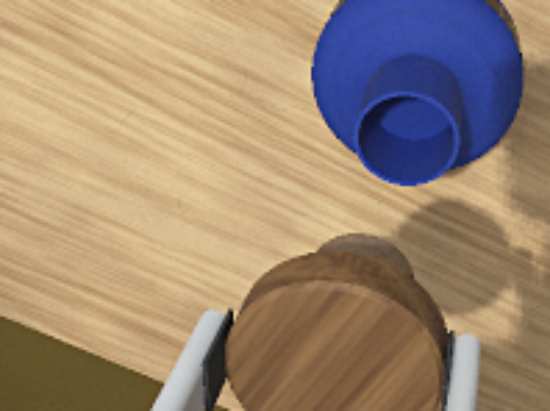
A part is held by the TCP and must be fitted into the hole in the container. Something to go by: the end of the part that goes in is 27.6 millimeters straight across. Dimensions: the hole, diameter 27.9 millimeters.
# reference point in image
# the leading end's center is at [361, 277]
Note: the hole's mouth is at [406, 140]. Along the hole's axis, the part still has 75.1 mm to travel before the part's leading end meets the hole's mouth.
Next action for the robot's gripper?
Swing the part's back end 2° right, pivoting on its leading end. Shift the part 4 mm right and 7 mm farther from the camera. Then guide it straight in.

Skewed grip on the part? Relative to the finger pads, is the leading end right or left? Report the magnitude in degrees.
0°

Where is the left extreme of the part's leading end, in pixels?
[309, 266]

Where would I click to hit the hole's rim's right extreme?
[453, 149]

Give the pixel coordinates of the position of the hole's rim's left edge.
[358, 130]

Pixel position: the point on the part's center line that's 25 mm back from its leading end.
[336, 364]

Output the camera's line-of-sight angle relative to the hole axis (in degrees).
28°

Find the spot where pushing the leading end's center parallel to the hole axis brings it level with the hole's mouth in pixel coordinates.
[397, 115]

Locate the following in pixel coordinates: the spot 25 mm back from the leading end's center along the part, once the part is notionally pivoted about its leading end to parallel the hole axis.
[342, 364]
